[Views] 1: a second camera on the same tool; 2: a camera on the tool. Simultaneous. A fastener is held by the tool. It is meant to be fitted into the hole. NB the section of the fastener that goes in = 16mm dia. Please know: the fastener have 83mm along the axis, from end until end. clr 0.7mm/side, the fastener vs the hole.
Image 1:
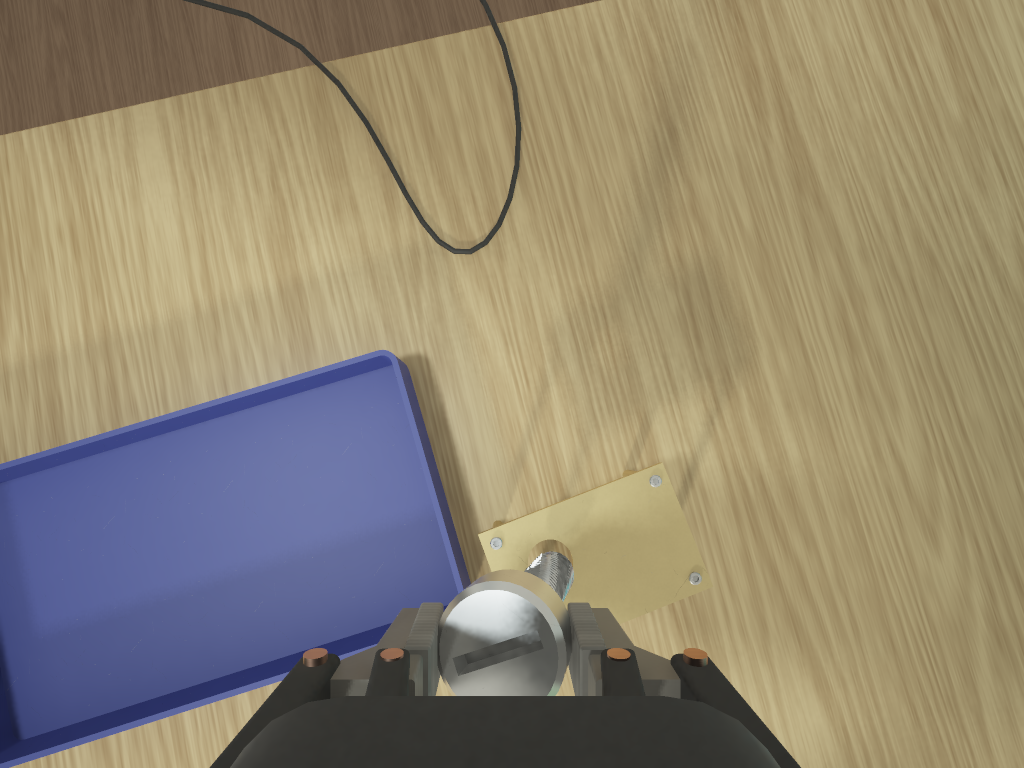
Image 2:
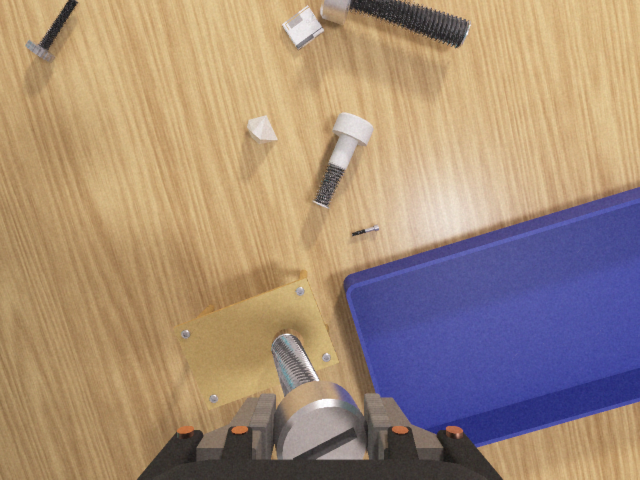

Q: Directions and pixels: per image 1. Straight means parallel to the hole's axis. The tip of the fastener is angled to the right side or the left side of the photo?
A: It is angled to the right side.
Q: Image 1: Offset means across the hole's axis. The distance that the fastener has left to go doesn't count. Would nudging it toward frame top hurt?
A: No
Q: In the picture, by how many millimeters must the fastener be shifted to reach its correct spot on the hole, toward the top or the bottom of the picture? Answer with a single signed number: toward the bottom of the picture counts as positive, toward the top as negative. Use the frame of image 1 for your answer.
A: -1.7 mm
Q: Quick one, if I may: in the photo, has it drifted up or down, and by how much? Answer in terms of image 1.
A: Down, 1.7 mm
